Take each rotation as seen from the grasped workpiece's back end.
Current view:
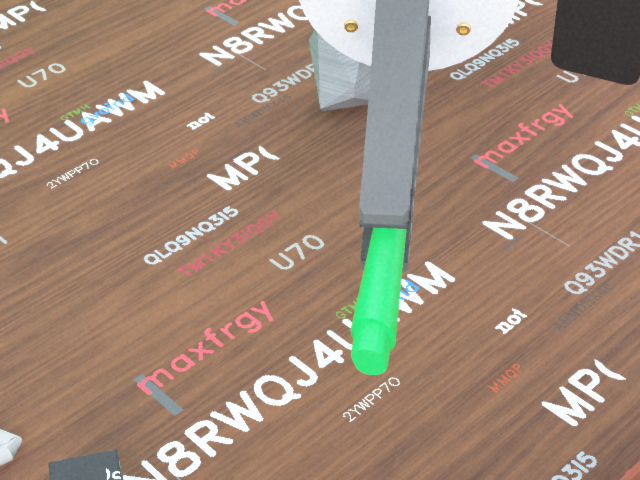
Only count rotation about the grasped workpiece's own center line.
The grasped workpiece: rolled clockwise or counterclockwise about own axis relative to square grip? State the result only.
Clockwise
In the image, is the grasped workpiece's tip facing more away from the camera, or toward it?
Toward
